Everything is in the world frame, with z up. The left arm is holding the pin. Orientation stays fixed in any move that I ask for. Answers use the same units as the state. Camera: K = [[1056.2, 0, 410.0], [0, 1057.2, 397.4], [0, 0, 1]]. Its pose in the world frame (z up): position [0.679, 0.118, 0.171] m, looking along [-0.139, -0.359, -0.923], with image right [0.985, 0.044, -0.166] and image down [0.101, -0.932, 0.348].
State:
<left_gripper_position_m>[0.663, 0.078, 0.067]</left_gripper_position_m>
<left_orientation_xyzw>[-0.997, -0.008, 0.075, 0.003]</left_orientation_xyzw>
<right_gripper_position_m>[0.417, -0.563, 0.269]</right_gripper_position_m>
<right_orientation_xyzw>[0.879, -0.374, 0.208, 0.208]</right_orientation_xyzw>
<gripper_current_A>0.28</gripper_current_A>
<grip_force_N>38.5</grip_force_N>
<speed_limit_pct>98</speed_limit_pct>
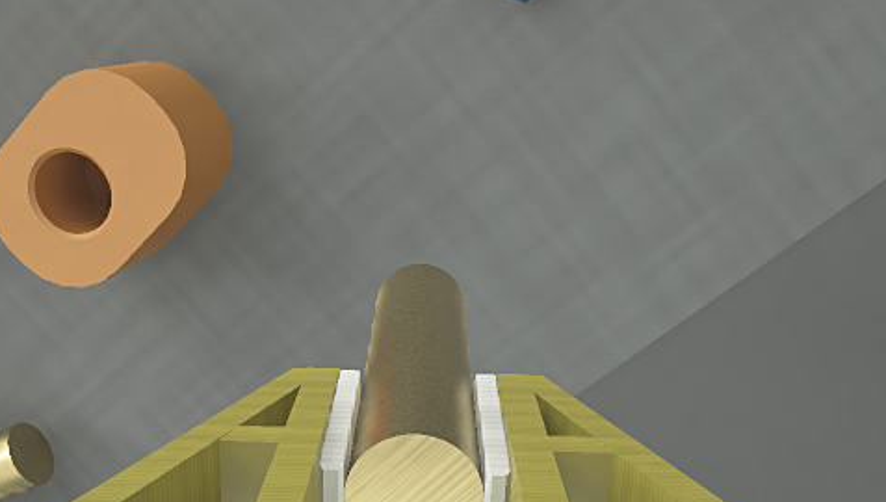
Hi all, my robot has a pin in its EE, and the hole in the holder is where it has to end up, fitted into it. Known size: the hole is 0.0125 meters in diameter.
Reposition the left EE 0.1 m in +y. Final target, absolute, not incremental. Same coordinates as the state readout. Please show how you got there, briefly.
Now at [0.663, 0.078, 0.067]
Move by [0.000, 0.100, 0.000]
x: 0.663 + 0.000 = 0.663
y: 0.078 + 0.100 = 0.178
z: 0.067 + 0.000 = 0.067
Answer: [0.663, 0.178, 0.067]
